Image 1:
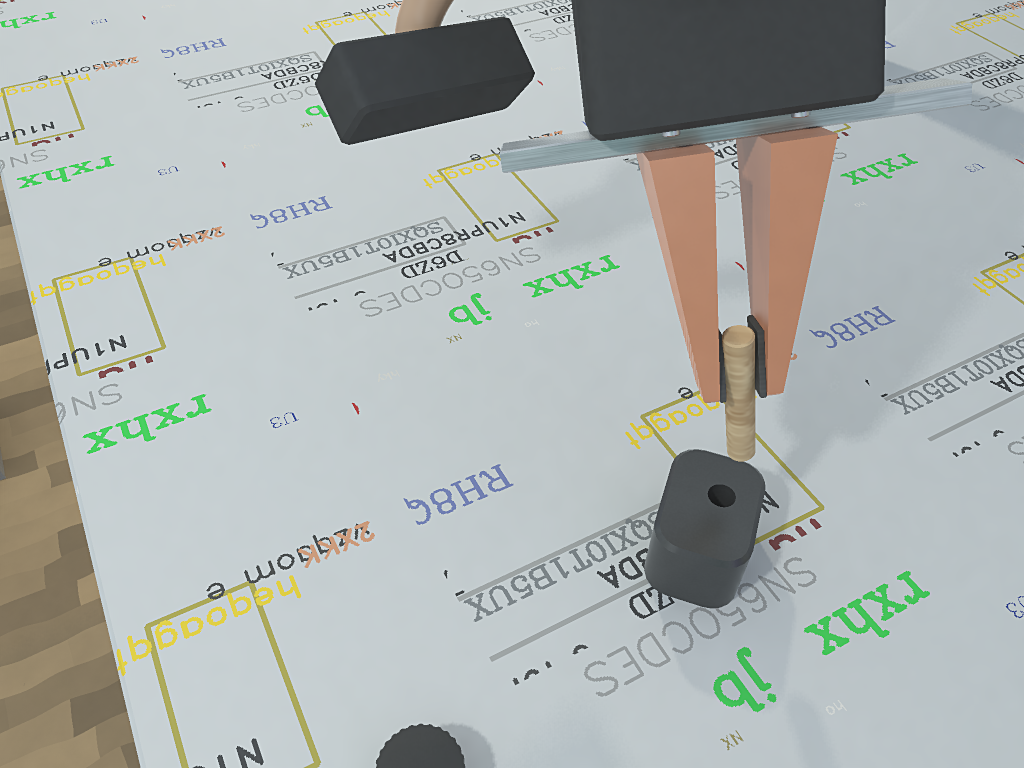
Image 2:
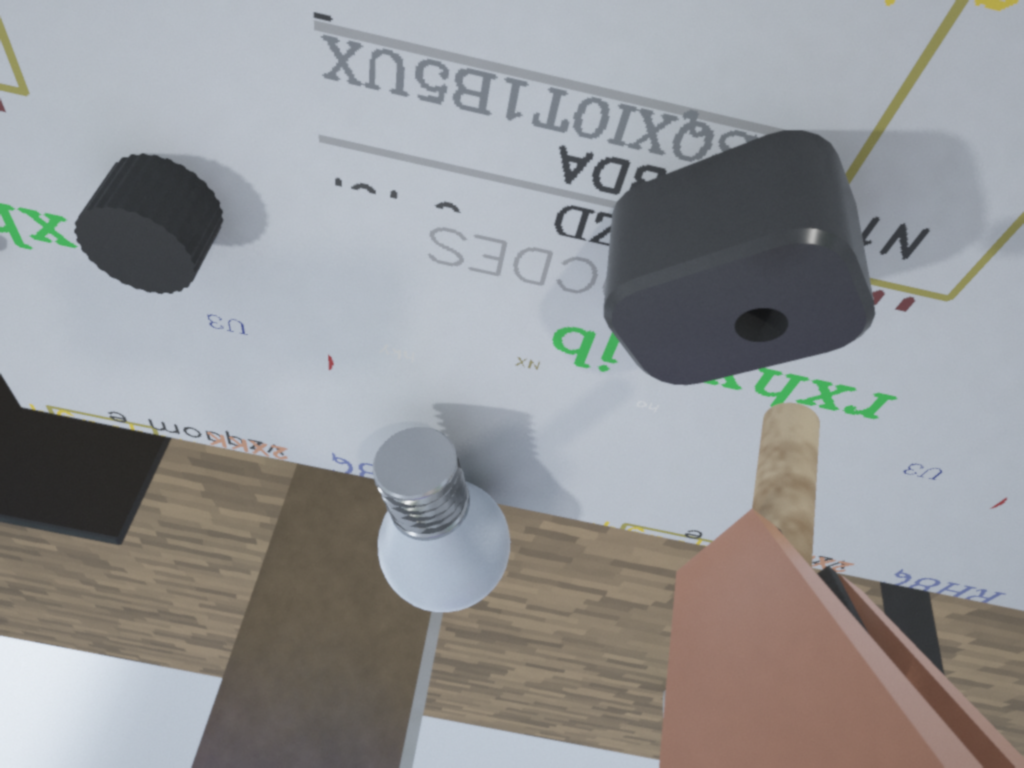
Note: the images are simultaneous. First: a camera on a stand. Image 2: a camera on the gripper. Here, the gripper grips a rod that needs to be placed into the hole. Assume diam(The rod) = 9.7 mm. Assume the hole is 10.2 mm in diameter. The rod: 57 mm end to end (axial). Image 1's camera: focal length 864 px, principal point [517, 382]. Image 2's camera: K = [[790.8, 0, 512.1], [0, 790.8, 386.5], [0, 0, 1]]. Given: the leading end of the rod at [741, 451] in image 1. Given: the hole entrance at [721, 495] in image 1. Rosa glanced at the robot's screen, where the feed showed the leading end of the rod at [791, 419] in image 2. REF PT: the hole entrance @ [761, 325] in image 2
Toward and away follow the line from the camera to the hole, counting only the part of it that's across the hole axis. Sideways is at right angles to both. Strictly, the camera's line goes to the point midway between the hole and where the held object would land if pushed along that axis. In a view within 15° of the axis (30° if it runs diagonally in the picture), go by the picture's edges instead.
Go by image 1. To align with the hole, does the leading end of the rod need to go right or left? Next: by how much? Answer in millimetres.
1.6 mm left
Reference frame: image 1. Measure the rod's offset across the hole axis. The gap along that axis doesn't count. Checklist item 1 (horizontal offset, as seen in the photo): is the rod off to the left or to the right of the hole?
Right
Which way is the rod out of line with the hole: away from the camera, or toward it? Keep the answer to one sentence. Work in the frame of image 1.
It is out of line away from the camera.
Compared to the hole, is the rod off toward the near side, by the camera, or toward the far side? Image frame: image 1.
Toward the far side, 3.8 mm.
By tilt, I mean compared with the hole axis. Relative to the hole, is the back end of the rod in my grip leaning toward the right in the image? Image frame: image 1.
No
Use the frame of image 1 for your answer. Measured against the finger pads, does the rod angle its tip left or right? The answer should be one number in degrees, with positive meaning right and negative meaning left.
3
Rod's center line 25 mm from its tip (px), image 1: [740, 404]
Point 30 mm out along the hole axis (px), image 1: [738, 444]
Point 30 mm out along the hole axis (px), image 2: [769, 454]
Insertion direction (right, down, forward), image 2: [0.14, -0.80, 0.59]
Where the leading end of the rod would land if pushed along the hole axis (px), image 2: [783, 326]
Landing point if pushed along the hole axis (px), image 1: [728, 489]
